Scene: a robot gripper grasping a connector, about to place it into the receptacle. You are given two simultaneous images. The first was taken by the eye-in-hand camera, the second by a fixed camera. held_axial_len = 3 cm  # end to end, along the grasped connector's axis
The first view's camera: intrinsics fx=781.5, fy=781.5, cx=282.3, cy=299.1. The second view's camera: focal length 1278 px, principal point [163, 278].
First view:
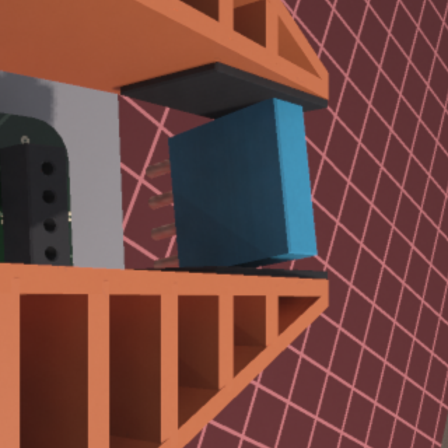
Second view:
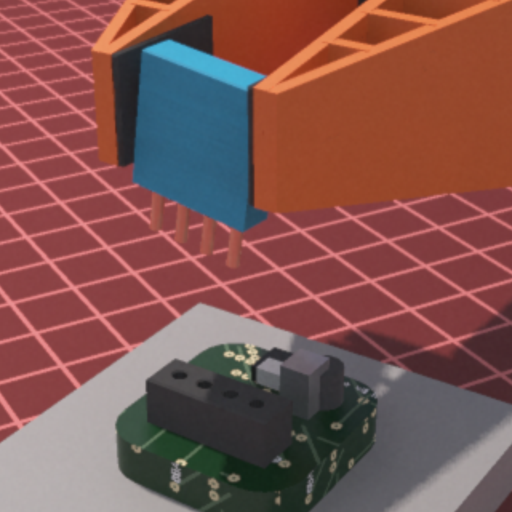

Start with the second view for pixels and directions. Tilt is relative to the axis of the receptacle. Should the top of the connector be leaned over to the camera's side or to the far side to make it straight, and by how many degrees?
To the far side, 4 degrees.
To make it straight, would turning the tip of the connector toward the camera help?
Yes
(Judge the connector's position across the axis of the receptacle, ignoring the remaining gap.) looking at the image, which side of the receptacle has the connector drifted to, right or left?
left
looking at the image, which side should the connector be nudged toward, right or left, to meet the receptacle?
right
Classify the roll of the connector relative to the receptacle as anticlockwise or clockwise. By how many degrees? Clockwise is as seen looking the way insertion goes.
Clockwise, 3 degrees
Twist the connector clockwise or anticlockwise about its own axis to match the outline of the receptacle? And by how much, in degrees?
Anticlockwise, 3 degrees
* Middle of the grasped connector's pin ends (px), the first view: [154, 218]
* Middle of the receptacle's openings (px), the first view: [50, 210]
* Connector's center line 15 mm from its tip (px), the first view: [220, 199]
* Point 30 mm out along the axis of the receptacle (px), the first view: [163, 197]
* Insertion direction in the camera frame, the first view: [-0.77, 0.00, 0.63]
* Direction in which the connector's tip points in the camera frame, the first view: [-0.76, 0.13, 0.64]
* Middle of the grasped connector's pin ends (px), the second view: [193, 245]
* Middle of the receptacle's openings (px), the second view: [217, 388]
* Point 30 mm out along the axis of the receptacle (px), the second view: [215, 222]
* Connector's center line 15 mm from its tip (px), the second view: [203, 158]
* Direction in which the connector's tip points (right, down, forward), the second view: [-0.08, 0.85, 0.52]
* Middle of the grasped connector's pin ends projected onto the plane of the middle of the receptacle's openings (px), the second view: [196, 387]
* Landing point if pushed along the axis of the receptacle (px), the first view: [58, 227]
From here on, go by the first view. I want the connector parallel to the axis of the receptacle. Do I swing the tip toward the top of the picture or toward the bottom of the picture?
Up
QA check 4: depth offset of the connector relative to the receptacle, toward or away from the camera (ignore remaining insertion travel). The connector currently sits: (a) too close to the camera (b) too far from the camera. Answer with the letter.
b
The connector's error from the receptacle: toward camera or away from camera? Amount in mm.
Away from camera, 1 mm.
